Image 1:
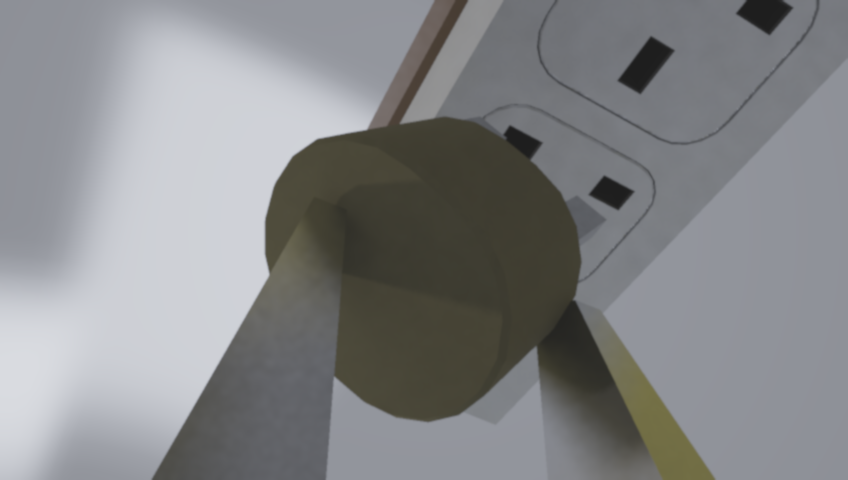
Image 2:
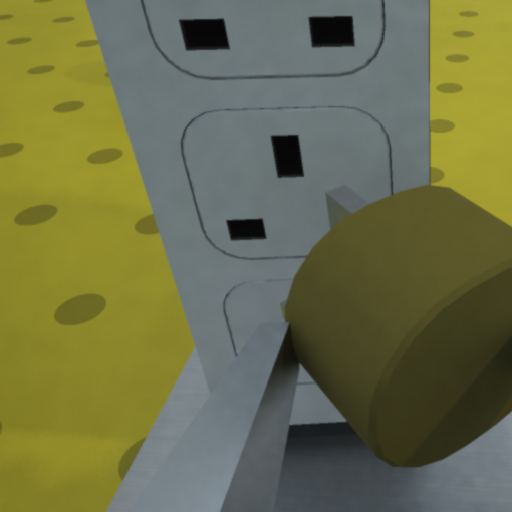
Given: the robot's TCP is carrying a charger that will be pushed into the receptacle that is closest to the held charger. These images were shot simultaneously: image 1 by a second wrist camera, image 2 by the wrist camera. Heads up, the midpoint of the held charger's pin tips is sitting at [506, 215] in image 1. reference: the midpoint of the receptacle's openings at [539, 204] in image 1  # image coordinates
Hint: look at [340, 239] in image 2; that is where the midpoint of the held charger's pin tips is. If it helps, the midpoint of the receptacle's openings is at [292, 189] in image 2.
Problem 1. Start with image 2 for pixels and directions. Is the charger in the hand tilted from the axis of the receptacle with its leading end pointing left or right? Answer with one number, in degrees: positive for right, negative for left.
-33
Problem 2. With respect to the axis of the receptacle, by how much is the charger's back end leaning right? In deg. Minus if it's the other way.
33
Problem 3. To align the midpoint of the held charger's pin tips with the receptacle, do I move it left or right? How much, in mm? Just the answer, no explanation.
left, 10.5 mm
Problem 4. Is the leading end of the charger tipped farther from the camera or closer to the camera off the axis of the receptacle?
farther
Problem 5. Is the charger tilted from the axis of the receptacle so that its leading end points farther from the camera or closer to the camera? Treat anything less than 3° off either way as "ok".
farther
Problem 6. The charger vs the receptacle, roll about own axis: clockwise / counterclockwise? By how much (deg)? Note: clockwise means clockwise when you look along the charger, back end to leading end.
counterclockwise, 1°
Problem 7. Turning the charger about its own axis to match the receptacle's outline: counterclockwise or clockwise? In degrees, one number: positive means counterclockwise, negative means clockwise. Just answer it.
-1
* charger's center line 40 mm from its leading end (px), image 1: [370, 282]
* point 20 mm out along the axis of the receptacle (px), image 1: [549, 264]
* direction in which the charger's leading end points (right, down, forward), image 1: [0.54, -0.24, 0.81]
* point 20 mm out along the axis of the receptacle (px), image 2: [280, 246]
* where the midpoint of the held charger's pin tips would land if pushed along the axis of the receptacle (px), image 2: [344, 197]
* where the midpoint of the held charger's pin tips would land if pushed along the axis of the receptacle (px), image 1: [502, 174]
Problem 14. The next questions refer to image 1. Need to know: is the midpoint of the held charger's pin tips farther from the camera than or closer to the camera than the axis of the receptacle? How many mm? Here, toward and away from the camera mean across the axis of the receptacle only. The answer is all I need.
closer, 8.4 mm
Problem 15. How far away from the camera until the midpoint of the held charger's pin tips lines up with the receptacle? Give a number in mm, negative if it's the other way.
8.4
